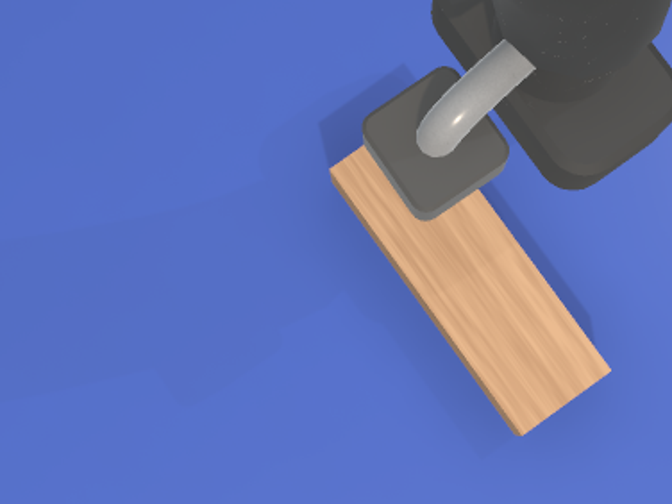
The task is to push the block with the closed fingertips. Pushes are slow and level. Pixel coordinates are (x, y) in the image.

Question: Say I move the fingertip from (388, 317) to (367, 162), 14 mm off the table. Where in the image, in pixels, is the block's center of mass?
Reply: (467, 273)

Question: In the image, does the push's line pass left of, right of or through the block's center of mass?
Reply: Left of it

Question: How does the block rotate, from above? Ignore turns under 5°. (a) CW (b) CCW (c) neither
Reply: a
